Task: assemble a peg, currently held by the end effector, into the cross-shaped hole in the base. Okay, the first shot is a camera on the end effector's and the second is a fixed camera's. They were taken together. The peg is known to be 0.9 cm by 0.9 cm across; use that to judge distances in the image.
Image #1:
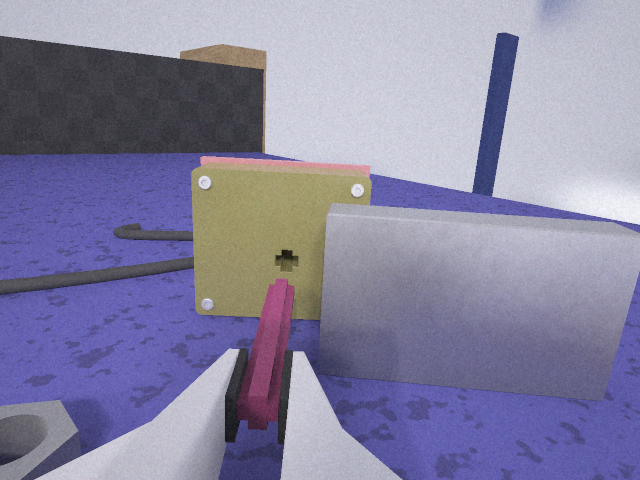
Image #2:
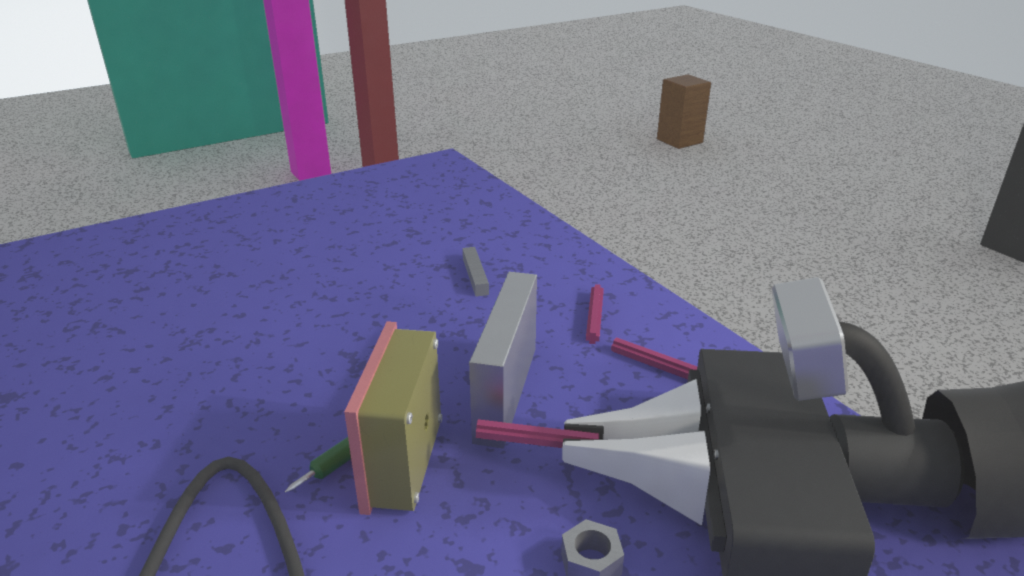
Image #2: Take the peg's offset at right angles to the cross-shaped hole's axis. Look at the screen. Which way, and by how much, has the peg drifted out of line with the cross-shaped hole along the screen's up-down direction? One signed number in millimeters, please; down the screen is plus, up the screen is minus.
+1 mm

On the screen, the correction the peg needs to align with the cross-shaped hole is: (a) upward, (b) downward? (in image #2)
(a) upward

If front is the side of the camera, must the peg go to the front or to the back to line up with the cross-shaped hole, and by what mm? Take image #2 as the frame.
To the front, 1 mm.

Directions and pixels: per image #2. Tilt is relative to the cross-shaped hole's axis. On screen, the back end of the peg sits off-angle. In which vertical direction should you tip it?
Up

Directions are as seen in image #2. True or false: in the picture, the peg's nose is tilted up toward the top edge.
True

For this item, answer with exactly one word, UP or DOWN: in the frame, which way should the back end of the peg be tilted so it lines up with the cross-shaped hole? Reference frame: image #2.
UP
